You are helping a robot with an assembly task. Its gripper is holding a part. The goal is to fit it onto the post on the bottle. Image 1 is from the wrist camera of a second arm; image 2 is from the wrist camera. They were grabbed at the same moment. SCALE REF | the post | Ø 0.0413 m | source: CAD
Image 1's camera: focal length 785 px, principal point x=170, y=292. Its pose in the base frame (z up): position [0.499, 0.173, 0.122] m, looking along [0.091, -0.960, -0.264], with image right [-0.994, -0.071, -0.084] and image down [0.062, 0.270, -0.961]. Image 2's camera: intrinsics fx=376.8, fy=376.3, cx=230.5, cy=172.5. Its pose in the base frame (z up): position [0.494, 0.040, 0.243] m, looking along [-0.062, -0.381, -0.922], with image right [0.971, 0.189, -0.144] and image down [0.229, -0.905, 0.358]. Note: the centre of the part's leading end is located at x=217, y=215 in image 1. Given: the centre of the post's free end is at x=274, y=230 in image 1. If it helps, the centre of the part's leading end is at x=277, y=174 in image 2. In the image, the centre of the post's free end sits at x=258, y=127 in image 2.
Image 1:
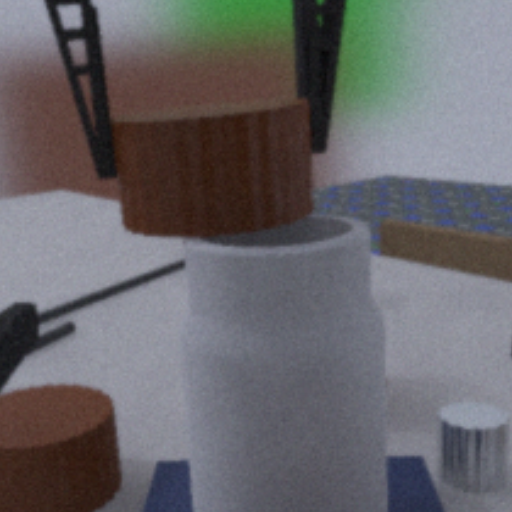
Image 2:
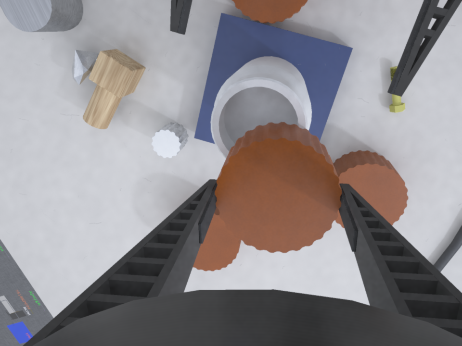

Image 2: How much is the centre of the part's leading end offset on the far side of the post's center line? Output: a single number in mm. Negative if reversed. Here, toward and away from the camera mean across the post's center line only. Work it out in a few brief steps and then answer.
Image 2: leading end at x=277, y=174, post at x=258, y=127
Image 1: leading end at x=217, y=215, post at x=274, y=230
Let g be the gap along the axis, d the offset away from image 2's camera, and s the offset to the right in image 2
s ≈ 11.8 mm
In image 2 it looks 17.3 mm out along the axis: 0.26 g + 0.96 d - 0.14 s = 17.3
In image 1 it looks 4.5 mm out along the axis: 0.98 g + 0.2 d - 0.02 s = 4.5
Solving: g = 0.9 mm, d = 19.5 mm
Final answer: +19.5
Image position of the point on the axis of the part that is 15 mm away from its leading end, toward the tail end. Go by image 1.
x=212, y=154
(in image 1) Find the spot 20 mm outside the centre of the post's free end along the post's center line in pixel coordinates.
x=270, y=139
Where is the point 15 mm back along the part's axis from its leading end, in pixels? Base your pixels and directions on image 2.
x=277, y=187
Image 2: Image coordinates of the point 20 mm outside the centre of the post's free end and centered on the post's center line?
x=253, y=140
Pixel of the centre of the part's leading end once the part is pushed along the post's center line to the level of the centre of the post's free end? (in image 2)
x=277, y=174
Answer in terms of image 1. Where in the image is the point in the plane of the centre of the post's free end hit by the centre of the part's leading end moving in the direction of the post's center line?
x=217, y=219
